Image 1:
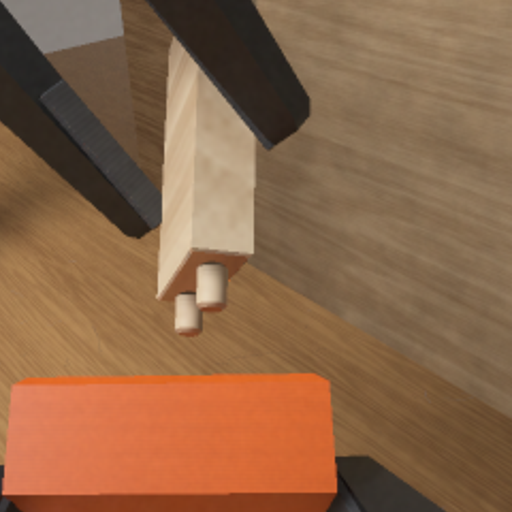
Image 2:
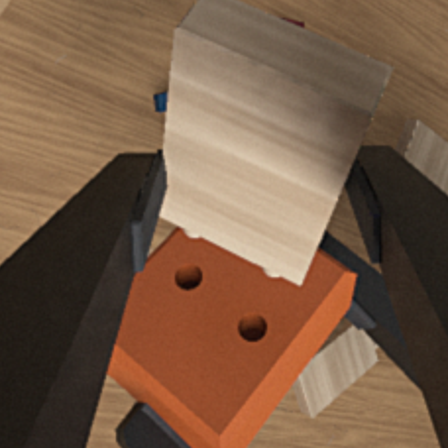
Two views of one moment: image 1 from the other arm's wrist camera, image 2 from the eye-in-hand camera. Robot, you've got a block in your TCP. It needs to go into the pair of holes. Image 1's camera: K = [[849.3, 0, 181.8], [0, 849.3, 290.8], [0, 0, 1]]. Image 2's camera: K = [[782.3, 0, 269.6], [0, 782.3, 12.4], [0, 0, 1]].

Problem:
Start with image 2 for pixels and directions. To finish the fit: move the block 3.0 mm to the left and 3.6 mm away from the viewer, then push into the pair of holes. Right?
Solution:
No. That move goes the wrong way. Swing the block's back end 7° to the left and 3° away from the viewer, pivoting on its tip. Turn it 14° clockwise, as seen from its back end. Shift the block 3.0 mm to the left and 3.6 mm toward the viewer. Then slide it straight in.
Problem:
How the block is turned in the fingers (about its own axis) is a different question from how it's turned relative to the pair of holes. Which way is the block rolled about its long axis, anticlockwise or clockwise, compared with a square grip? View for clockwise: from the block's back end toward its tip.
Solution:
Clockwise
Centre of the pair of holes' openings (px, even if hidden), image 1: [168, 408]
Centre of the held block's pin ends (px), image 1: [199, 322]
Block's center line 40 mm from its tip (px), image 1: [207, 96]
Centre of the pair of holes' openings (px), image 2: [219, 301]
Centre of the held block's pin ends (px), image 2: [234, 246]
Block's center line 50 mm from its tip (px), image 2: [276, 80]
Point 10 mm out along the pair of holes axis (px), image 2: [218, 276]
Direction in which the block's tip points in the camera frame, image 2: [-0.15, 0.67, 0.72]
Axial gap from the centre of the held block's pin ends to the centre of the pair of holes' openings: 14.0 mm
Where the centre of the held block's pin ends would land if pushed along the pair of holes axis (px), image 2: [234, 283]
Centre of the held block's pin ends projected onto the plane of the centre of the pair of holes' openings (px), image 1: [200, 408]
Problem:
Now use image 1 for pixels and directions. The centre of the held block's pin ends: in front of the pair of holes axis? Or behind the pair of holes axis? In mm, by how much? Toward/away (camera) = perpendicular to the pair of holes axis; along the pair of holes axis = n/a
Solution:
0.0 mm
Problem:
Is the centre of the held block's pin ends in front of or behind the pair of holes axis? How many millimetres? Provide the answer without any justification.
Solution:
0.0 mm
